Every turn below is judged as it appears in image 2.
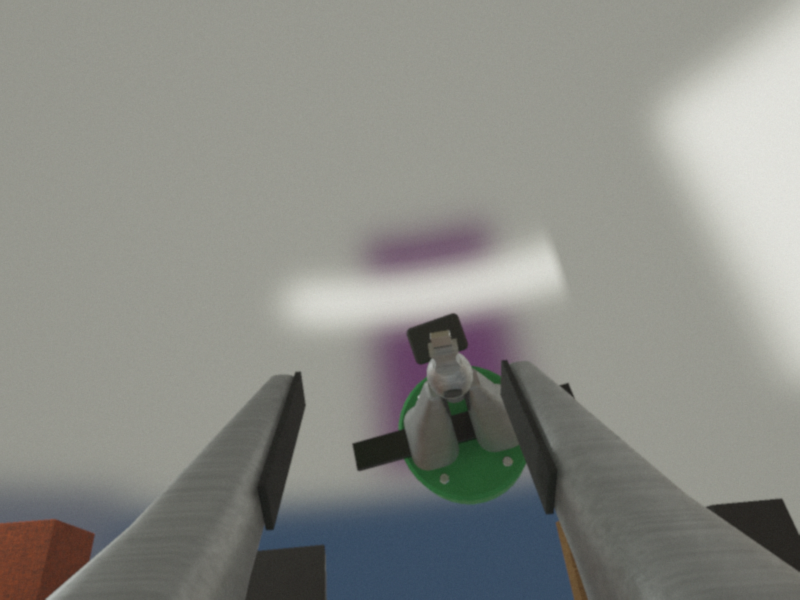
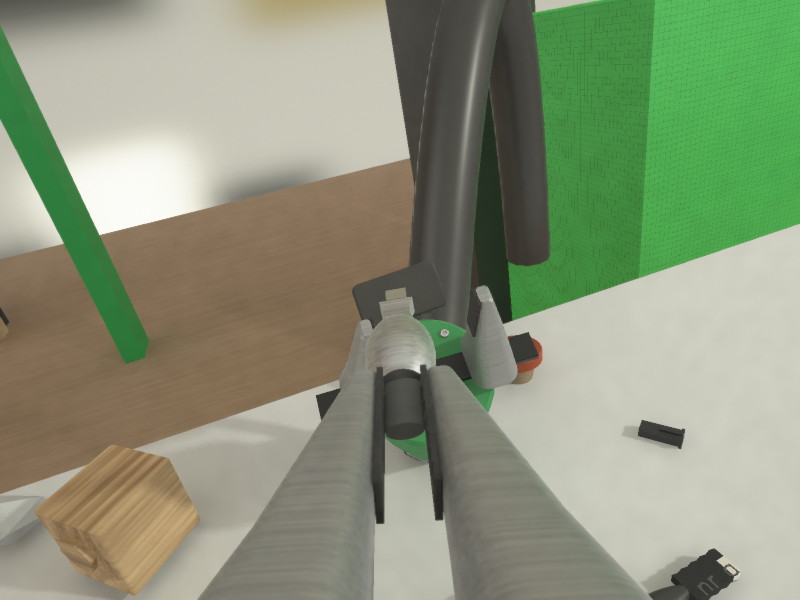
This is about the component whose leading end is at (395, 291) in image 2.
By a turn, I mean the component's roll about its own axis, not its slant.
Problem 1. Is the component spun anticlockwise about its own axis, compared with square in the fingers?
yes

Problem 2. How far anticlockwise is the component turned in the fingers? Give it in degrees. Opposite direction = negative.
7
